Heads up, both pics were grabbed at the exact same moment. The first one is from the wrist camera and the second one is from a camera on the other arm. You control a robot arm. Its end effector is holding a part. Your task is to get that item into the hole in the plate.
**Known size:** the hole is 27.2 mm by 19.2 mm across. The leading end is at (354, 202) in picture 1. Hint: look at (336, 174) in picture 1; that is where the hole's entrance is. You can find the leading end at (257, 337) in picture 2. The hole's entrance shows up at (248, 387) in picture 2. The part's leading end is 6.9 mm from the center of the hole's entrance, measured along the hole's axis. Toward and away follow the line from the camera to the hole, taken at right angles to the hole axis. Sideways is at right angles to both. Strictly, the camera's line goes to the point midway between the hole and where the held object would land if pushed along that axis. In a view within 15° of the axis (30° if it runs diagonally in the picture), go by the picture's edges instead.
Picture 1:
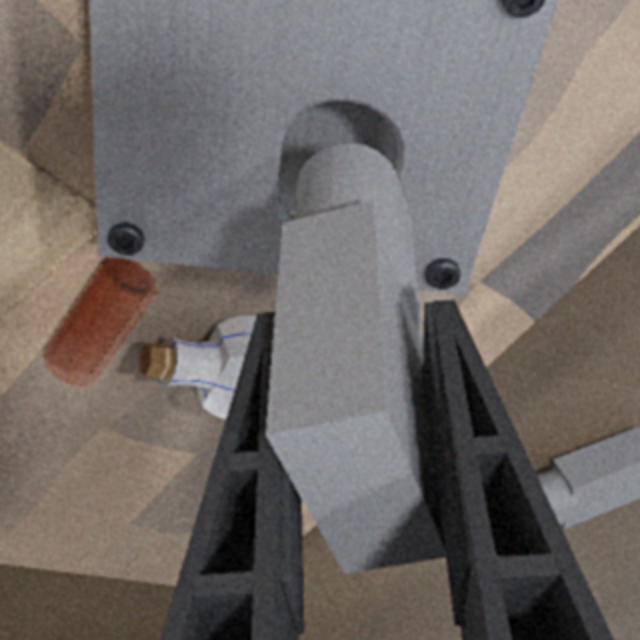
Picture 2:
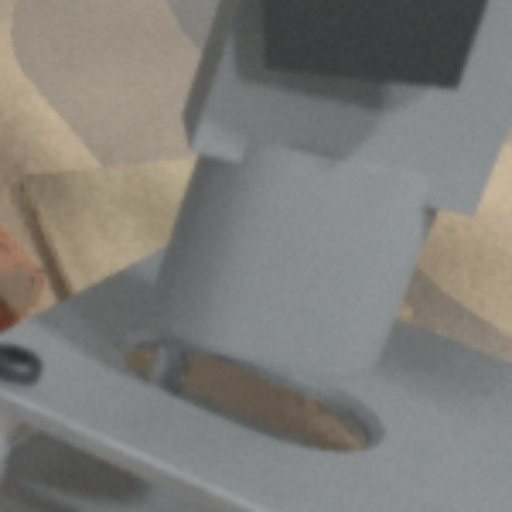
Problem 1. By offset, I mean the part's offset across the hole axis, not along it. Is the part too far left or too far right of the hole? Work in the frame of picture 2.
left
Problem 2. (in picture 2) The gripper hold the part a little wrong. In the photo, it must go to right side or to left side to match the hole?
Right side
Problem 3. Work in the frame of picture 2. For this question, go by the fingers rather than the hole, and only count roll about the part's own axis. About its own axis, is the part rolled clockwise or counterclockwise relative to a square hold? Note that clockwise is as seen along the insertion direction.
Counterclockwise
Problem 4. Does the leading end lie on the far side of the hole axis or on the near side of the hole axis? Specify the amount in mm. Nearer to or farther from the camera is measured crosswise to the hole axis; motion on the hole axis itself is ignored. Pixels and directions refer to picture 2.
2.9 mm to the near side
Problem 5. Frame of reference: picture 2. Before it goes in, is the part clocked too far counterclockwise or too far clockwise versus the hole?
counterclockwise
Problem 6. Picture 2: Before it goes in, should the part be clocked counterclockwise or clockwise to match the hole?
clockwise
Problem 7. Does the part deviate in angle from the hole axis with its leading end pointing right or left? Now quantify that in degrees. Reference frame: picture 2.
0°
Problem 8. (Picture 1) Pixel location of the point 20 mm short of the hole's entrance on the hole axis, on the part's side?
(336, 251)
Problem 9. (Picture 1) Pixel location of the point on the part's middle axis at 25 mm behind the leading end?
(358, 309)
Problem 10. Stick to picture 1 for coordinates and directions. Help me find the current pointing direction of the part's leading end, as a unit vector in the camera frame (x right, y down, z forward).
[0.01, -0.61, 0.79]
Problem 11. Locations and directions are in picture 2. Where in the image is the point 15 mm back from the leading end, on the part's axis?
(305, 208)
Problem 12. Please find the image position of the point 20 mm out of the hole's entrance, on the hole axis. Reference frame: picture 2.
(310, 219)
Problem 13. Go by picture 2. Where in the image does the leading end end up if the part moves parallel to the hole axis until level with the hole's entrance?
(236, 393)
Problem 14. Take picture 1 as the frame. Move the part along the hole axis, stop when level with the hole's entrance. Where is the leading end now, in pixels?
(354, 177)
